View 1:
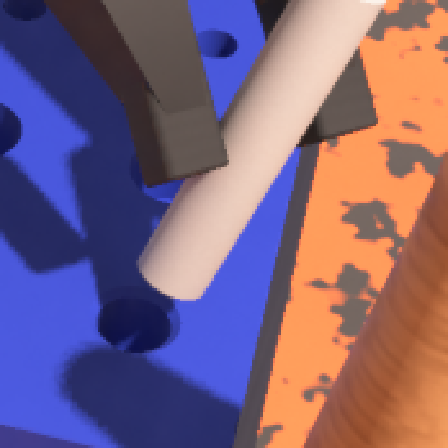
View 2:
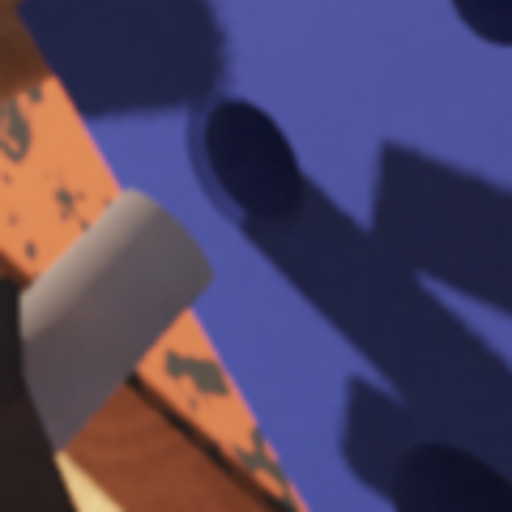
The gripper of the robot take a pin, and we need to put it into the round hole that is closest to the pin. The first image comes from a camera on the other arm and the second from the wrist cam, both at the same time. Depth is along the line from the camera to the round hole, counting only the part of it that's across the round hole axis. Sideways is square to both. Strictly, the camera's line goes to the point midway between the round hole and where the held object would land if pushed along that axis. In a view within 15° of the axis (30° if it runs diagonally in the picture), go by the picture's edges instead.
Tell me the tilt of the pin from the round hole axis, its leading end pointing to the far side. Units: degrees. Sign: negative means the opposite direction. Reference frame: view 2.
-16
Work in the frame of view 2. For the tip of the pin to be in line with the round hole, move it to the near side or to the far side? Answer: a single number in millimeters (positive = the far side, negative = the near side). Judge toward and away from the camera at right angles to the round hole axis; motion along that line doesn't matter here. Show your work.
View 2: leading end at (165, 238), round hole at (242, 164)
View 1: leading end at (171, 275), round hole at (134, 319)
Let g be the gap along the axis, d the offset away from view 2's camera, and s the offset downward in view 2
s ≈ 2.2 mm
In view 2 it looks 10.0 mm out along the axis: 0.76 g + 0.65 d - 0.01 s = 10.0
In view 1 it looks 4.4 mm across the axis (right is positive): 0.99 d + 0.1 s = 4.4
Solving: g = 9.6 mm, d = 4.2 mm
Answer: -4.2
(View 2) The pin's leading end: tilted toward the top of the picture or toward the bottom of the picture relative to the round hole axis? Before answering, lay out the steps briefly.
Leading end at (165, 238)
10 mm back along its center line: (96, 312)
If it were straight, that would be at (91, 283)
The difference has a component of 28.7 px toward the bottom of the picture
At about 11.41 px/mm, that's 28.7 / 11.41 = 2.5 mm
Its back end leans asin(2.5 / 10) = 14° that way, so its leading end points toward the top of the picture
Answer: up
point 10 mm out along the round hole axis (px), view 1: (142, 277)
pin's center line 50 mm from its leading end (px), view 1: (329, 14)
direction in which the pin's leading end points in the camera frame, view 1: [-0.35, 0.71, 0.61]
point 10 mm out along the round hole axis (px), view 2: (173, 205)
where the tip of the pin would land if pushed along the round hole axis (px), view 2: (231, 199)
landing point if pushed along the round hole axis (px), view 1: (162, 316)
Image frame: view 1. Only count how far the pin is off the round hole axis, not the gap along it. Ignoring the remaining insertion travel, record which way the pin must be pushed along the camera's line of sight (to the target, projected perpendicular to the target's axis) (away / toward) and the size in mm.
Toward, 1.8 mm
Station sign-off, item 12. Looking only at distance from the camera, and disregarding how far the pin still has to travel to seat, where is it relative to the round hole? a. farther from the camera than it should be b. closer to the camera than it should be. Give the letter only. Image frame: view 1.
a
